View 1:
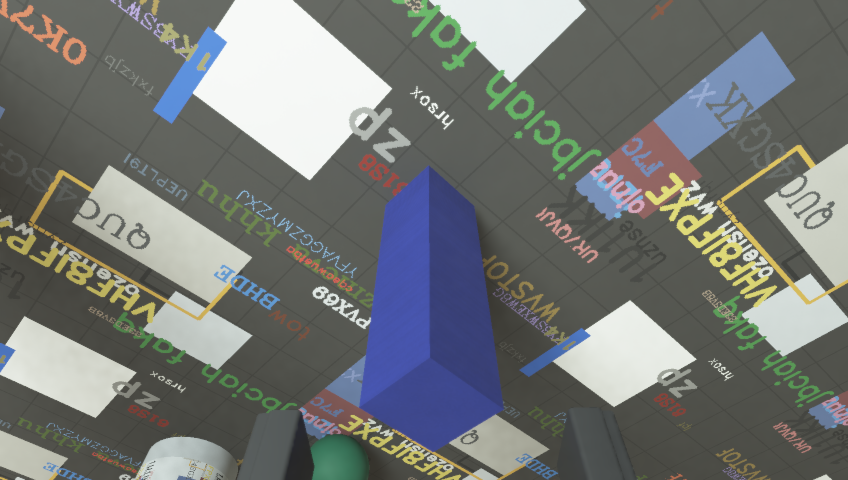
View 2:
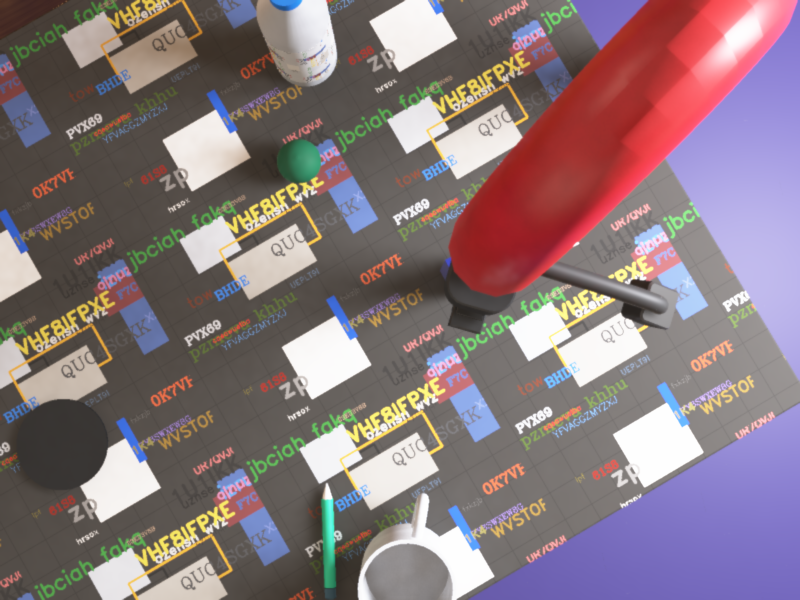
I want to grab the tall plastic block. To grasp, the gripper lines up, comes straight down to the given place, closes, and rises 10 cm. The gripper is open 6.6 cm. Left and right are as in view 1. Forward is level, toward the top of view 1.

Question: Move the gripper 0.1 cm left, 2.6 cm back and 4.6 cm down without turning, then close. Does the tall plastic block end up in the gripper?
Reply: No.

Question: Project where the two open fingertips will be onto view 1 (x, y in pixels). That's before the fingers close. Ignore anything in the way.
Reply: (338, 372) and (521, 370)

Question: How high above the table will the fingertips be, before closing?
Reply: 8.8 cm

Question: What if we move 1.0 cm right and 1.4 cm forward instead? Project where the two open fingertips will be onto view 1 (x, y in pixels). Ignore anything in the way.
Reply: (344, 403) and (612, 401)

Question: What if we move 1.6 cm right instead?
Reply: (370, 439) and (623, 437)

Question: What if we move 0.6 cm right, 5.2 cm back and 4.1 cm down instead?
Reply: (361, 430) and (535, 429)

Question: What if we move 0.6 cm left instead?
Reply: (287, 439) and (540, 437)

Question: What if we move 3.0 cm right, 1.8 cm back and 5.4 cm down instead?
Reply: (425, 342) and (606, 340)

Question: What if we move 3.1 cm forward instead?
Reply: (292, 356) and (581, 353)
